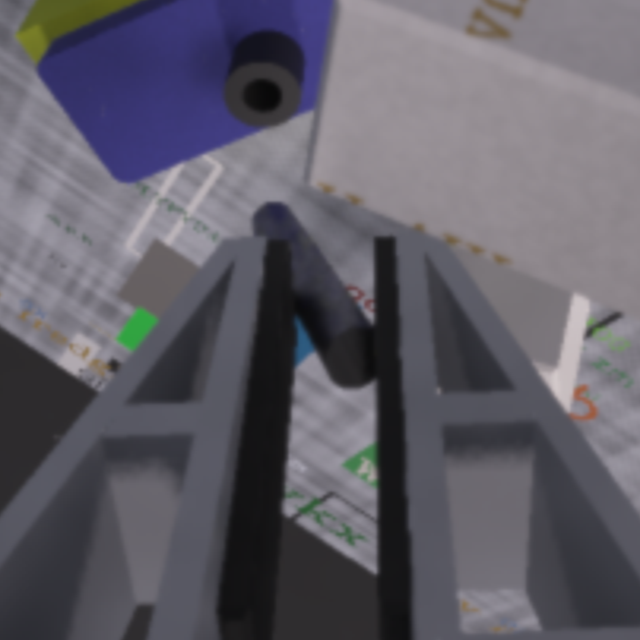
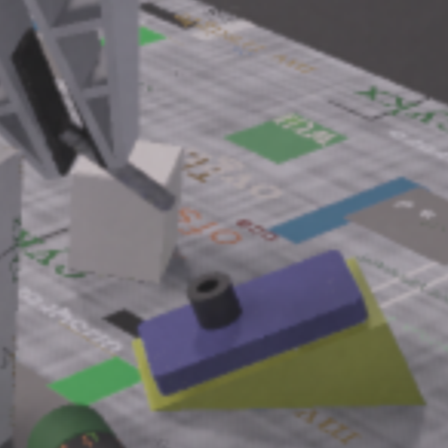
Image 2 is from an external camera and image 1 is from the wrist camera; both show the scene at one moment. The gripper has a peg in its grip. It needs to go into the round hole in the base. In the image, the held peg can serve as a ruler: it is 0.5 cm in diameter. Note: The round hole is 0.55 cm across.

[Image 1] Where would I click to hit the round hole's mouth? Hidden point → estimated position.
(262, 95)
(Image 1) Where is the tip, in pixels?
(272, 222)
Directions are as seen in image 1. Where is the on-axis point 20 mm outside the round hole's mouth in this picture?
(244, 193)
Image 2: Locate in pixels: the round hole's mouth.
(208, 285)
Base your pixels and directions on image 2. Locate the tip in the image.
(167, 202)
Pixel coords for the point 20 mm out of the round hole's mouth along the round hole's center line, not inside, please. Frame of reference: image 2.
(179, 214)
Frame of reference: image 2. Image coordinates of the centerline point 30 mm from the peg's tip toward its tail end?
(76, 137)
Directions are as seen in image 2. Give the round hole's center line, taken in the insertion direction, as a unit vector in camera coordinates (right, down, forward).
[0.35, 0.79, 0.51]
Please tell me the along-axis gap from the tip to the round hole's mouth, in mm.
21.6 mm
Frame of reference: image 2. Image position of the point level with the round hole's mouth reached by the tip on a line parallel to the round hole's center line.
(197, 279)
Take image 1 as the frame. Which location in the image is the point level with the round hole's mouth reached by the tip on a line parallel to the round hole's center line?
(287, 113)
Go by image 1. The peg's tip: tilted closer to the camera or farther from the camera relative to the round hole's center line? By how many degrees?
Farther, 26°
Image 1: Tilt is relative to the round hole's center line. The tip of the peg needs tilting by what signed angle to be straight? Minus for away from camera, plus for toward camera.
+26°
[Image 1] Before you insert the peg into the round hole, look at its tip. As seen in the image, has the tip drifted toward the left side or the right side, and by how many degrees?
The left side, 12 degrees
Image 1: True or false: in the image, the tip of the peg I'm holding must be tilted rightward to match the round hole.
True
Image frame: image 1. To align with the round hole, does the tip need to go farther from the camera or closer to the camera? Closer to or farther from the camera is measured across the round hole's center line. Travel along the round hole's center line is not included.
Closer
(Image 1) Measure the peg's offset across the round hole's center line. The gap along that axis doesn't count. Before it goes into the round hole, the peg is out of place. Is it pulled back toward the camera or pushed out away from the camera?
Pushed out
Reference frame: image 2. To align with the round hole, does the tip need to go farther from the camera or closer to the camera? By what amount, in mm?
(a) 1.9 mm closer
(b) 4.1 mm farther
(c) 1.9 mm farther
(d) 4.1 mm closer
d
